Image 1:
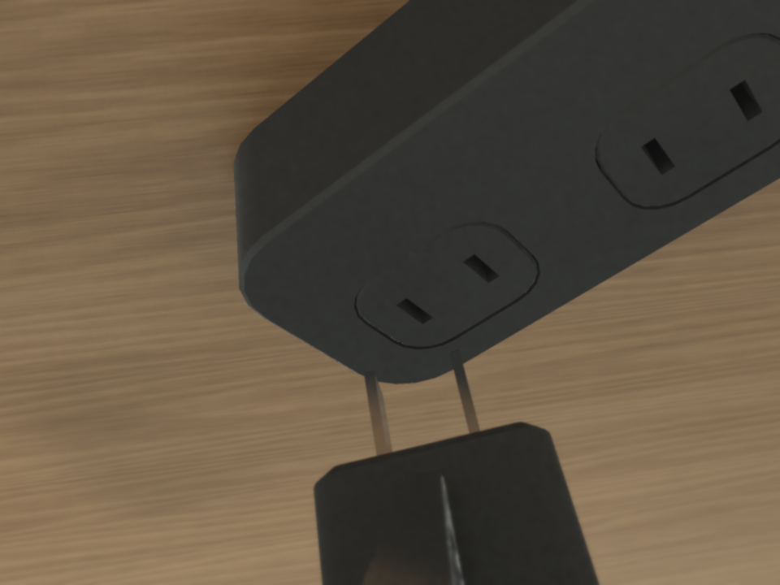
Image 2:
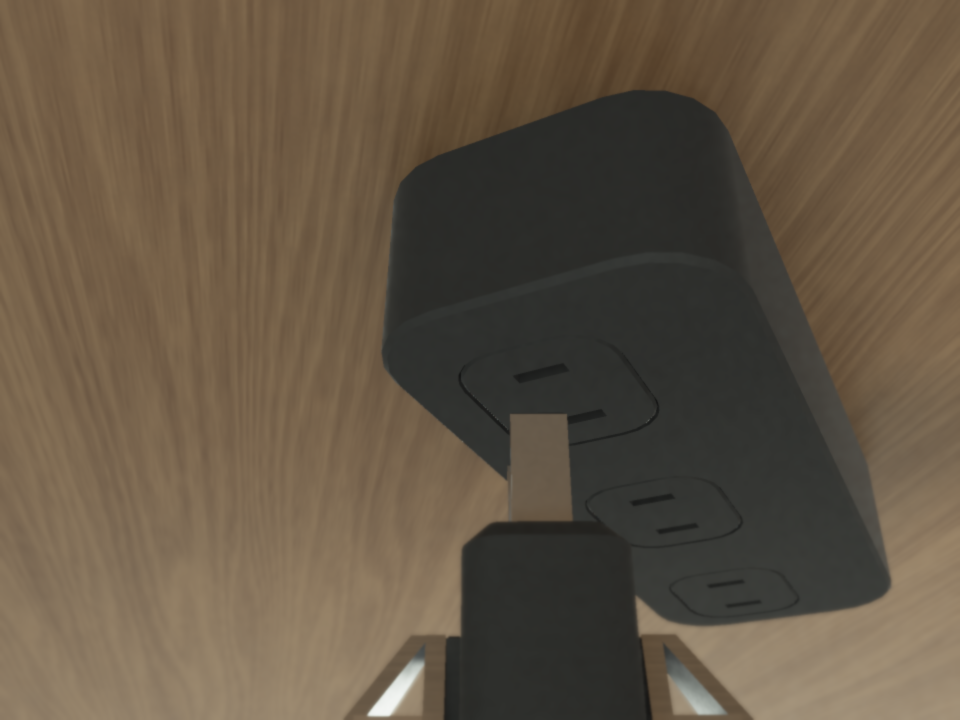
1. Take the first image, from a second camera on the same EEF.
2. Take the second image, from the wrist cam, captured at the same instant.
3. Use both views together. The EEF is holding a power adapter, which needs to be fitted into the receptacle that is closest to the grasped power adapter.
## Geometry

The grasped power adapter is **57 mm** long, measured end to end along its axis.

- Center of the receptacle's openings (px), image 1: (447, 290)
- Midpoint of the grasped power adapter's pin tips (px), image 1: (415, 372)
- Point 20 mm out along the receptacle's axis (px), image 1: (477, 399)
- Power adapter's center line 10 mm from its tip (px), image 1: (426, 429)
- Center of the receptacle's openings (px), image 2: (561, 396)
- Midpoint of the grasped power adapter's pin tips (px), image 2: (535, 441)
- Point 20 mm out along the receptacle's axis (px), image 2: (565, 542)
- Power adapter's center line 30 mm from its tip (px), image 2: (544, 704)
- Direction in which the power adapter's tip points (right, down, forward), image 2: [-0.01, -0.85, 0.53]
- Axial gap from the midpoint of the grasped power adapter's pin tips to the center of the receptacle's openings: 1.1 cm
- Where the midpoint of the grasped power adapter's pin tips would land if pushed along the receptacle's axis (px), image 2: (534, 364)
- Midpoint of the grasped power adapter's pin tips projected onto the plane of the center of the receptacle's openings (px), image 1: (403, 318)
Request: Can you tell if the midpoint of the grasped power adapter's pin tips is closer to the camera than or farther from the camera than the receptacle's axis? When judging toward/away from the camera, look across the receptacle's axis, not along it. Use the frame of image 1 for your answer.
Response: Farther
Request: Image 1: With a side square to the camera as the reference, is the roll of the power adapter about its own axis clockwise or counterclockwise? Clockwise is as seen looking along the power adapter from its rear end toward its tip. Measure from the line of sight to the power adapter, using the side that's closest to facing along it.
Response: Counterclockwise
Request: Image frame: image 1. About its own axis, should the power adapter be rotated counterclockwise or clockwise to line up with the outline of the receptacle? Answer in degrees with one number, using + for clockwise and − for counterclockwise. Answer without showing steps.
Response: -27
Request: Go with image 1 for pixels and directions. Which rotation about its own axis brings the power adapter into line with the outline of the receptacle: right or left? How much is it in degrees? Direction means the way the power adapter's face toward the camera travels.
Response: Left, 27°
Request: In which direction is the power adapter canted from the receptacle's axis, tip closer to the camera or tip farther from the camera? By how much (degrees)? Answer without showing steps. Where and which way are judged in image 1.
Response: Farther, 1°
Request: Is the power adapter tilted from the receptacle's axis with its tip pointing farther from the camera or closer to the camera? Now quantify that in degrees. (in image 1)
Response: Farther, 1°
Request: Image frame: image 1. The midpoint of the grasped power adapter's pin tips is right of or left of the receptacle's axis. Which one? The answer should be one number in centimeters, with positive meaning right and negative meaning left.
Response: -0.8
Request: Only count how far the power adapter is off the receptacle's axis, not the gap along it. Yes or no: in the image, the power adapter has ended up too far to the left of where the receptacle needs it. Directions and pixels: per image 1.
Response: Yes
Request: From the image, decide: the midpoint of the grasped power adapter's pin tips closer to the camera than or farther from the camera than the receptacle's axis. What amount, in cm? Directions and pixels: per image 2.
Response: Closer, 0.8 cm
